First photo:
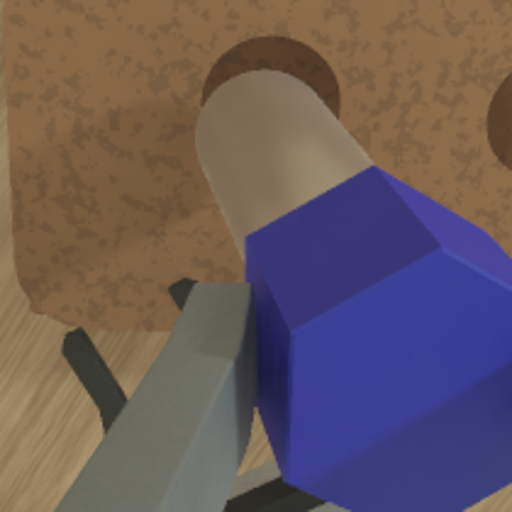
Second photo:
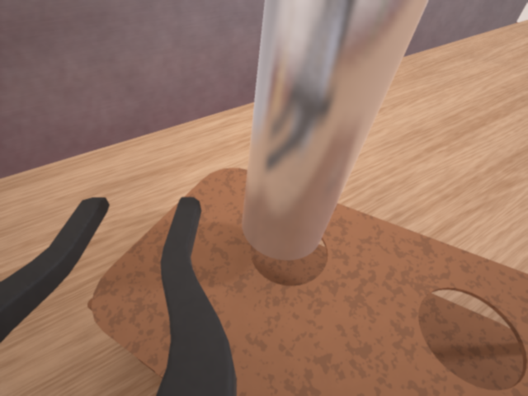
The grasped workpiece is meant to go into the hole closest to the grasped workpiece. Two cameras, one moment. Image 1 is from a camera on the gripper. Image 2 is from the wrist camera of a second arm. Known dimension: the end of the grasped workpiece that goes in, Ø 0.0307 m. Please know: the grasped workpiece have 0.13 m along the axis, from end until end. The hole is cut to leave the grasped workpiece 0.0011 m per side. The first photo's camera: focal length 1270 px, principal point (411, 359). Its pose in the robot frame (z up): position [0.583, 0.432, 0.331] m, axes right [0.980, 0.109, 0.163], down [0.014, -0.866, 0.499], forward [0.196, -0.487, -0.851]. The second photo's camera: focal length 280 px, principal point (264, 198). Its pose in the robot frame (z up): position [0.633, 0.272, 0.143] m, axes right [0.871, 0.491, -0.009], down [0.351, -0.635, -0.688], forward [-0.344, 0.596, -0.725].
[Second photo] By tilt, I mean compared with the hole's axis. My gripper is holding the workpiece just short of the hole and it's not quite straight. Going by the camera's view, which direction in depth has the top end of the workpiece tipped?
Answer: Away from the camera

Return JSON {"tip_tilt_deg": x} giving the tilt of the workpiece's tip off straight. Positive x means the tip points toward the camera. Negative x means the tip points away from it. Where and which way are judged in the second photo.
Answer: {"tip_tilt_deg": 2}

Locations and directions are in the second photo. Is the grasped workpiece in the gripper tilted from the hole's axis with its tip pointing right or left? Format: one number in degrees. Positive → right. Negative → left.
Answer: -7

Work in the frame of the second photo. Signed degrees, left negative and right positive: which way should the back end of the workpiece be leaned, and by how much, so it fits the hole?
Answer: -7°

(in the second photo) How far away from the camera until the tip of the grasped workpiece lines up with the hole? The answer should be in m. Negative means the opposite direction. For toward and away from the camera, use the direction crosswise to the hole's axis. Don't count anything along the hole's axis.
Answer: 0.001
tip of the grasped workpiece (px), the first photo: (263, 137)
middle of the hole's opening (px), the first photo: (271, 104)
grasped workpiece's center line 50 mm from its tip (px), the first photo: (309, 210)
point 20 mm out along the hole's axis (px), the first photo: (278, 134)
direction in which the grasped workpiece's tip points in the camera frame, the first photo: [-0.27, -0.43, 0.86]
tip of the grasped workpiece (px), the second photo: (282, 225)
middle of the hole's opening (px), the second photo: (288, 249)
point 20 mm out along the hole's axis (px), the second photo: (291, 220)
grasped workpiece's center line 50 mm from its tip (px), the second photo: (314, 102)
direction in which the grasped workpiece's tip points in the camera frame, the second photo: [-0.12, 0.70, 0.71]
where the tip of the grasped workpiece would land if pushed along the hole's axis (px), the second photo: (280, 250)
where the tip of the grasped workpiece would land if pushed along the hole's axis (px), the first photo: (258, 112)
